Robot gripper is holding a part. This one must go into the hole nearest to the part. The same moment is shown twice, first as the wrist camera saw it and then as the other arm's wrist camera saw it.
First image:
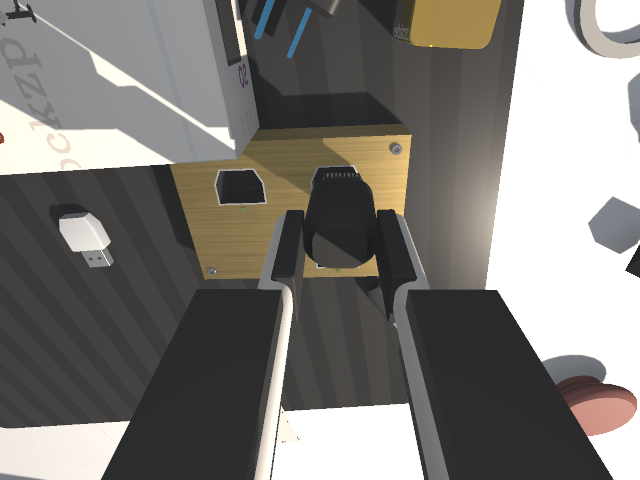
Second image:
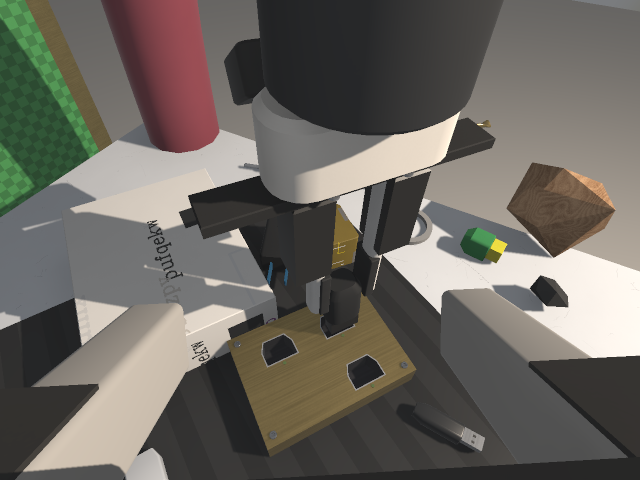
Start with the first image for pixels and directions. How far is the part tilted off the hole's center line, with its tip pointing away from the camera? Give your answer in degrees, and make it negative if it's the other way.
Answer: 2

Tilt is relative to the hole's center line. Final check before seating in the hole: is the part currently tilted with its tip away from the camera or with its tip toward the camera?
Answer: It is tilted with its tip 2° away from the camera.

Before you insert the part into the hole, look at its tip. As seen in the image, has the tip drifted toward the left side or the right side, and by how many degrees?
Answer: The right side, 2 degrees

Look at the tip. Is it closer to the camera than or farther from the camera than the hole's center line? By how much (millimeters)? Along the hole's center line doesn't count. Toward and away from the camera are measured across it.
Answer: farther, 1 mm

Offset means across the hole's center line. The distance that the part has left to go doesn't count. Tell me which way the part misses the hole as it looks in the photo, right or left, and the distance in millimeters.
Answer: Right, 3 millimeters

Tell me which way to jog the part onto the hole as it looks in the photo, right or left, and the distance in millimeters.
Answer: Left, 3 millimeters
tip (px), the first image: (342, 189)
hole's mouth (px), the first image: (336, 184)
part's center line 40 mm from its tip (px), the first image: (340, 238)
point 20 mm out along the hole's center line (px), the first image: (336, 205)
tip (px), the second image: (339, 319)
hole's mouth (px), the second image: (335, 322)
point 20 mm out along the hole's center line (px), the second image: (336, 307)
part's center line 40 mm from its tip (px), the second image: (340, 285)
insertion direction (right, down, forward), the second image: [-0.02, 0.66, 0.75]
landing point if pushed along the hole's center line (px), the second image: (339, 322)
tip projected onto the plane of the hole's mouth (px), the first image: (342, 186)
